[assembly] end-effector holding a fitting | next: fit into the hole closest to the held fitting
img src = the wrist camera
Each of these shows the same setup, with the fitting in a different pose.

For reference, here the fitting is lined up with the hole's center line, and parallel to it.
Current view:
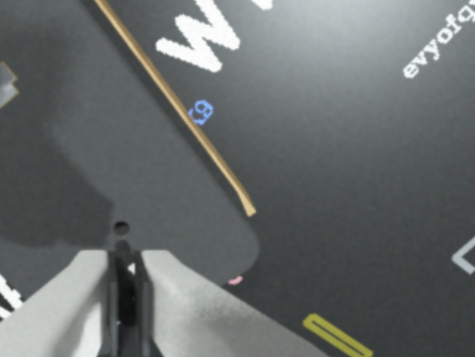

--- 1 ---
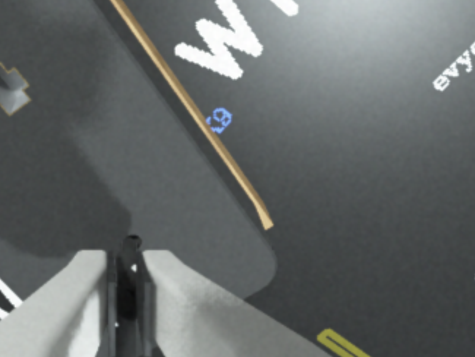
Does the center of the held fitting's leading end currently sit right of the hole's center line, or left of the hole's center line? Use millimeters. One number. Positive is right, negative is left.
-1.4
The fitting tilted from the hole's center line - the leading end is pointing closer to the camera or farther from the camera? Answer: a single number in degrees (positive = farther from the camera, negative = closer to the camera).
-1
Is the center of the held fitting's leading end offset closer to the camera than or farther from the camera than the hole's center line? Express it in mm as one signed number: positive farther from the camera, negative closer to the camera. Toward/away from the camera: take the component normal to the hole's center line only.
-0.8
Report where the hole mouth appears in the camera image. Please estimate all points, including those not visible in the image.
(133, 242)
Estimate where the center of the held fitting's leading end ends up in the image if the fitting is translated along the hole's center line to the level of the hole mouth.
(128, 240)
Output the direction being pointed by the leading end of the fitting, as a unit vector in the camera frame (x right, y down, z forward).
[0.06, -0.51, 0.86]
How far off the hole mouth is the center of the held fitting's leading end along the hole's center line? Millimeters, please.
2.2 mm

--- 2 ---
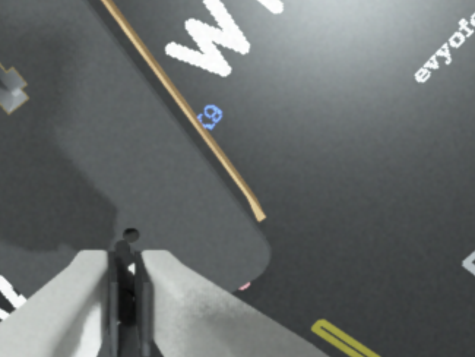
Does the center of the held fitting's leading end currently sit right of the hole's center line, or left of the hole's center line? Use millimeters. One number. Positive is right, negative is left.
-3.0
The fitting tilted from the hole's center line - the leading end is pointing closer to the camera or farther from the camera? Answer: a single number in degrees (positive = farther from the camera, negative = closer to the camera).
0
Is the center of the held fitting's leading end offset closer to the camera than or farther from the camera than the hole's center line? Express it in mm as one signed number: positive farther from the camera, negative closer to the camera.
-1.0
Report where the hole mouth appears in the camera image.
(131, 235)
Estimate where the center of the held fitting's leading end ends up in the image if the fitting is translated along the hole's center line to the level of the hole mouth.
(121, 233)
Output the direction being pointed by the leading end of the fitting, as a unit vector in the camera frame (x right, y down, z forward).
[0.00, -0.48, 0.88]
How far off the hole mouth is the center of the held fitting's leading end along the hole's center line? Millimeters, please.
8.0 mm

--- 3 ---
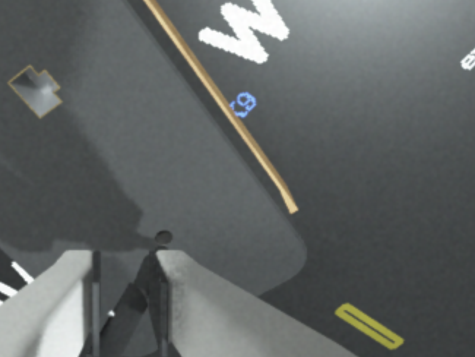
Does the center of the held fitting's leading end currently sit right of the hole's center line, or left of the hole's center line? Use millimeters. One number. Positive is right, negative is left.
-1.1
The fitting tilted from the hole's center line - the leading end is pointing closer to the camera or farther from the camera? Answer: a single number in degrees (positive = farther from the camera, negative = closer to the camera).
12
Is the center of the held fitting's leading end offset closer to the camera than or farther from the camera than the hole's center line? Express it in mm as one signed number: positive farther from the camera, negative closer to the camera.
2.2
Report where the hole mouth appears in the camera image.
(163, 238)
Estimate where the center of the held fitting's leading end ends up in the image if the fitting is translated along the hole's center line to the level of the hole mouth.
(161, 244)
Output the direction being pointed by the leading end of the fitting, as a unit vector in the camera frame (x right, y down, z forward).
[0.33, -0.40, 0.86]
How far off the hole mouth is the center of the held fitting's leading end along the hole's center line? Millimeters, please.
4.0 mm
